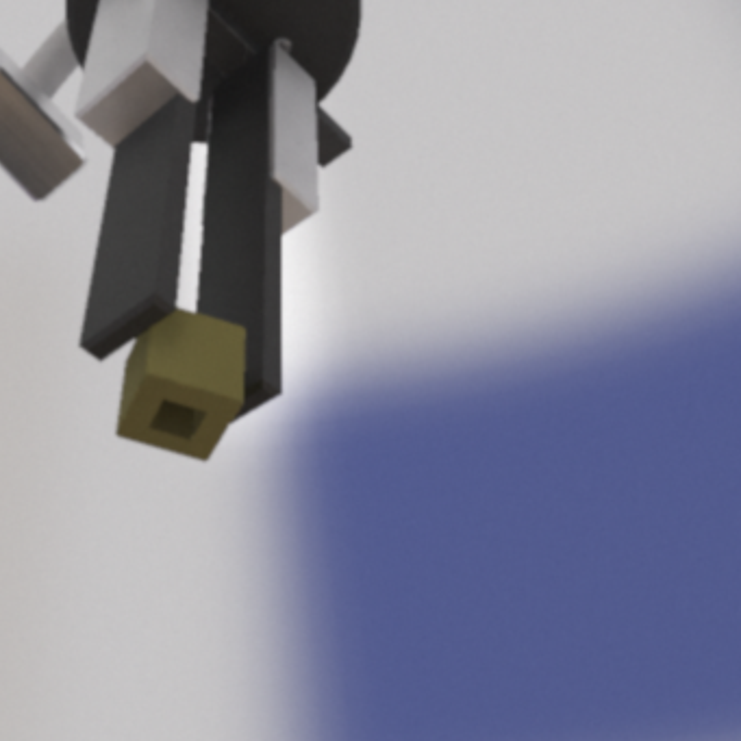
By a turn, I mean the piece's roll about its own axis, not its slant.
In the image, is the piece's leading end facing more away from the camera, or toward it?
Toward

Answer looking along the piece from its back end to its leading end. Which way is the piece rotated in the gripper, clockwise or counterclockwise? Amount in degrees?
Clockwise, 25°

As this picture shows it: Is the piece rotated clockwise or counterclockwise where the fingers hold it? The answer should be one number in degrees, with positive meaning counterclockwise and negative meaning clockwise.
25

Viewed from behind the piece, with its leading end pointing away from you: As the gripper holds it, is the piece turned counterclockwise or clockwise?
Clockwise
